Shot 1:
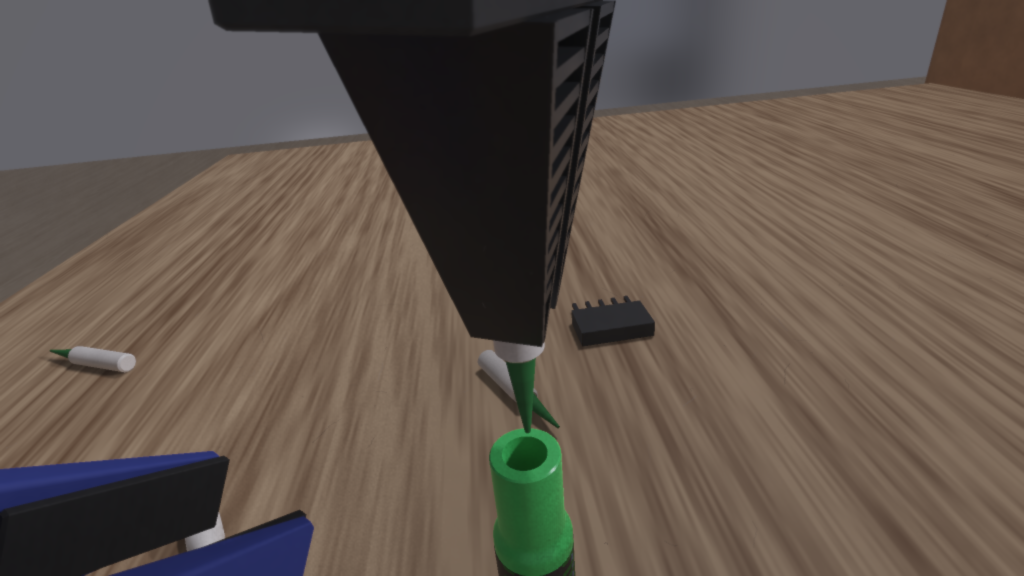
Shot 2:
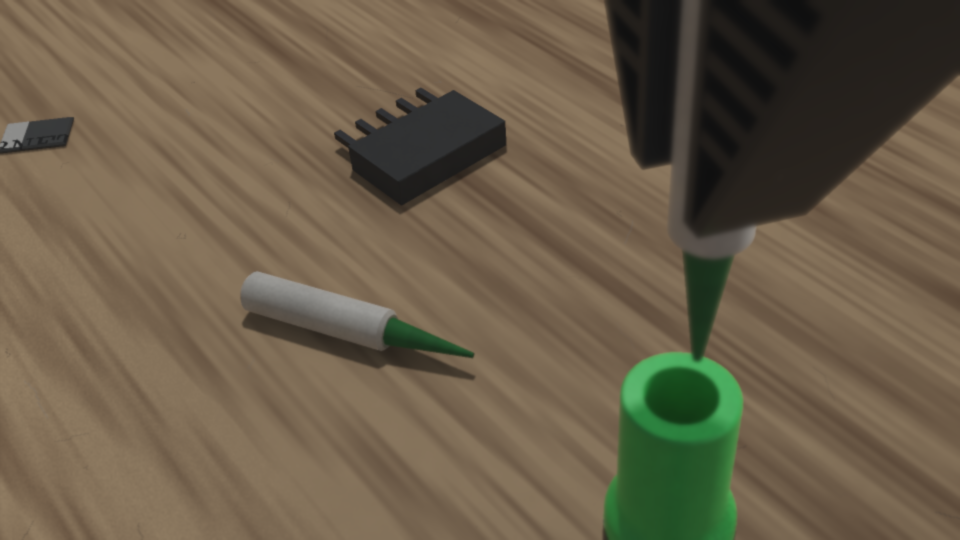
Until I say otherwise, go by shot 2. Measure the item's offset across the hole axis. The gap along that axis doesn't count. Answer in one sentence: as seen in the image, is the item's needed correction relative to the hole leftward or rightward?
Its needed correction is leftward.
